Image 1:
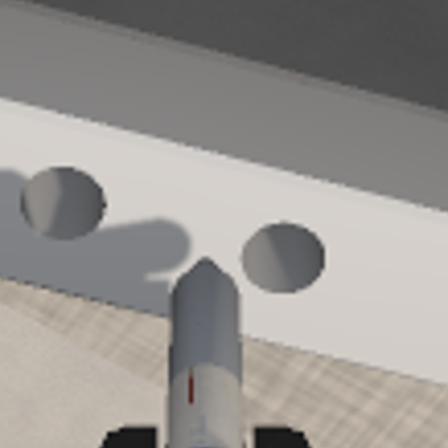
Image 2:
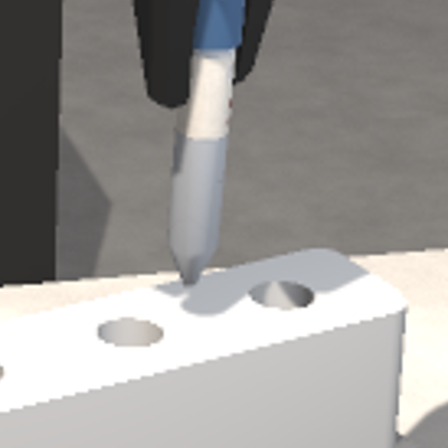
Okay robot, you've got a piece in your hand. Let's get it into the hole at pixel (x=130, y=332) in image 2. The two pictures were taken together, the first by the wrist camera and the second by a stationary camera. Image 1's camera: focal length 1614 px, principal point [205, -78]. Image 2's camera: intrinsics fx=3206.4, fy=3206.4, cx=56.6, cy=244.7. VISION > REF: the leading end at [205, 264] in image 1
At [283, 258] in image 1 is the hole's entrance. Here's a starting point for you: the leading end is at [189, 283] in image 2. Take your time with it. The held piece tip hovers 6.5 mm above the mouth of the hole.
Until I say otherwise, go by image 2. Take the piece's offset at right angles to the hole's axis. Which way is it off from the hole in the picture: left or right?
Right
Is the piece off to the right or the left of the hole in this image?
The right
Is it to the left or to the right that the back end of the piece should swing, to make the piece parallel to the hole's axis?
Left
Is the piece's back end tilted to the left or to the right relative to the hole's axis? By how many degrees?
Right, 2°
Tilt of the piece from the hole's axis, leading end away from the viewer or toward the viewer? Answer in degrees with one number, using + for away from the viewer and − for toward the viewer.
1
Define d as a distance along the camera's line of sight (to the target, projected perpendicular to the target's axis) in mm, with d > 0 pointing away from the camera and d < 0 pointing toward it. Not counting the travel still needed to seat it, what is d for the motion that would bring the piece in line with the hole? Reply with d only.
-5.6
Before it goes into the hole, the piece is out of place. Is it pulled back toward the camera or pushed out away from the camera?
Pushed out
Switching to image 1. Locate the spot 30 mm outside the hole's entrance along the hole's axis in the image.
[295, 406]
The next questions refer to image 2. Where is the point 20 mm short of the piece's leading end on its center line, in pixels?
[198, 172]
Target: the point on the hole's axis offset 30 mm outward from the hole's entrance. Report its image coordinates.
[136, 161]
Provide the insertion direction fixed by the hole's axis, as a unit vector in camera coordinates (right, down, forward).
[-0.03, 0.91, 0.42]
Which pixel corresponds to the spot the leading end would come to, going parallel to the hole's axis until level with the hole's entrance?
[187, 320]
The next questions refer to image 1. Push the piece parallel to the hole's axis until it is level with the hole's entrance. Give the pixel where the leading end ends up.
[205, 236]
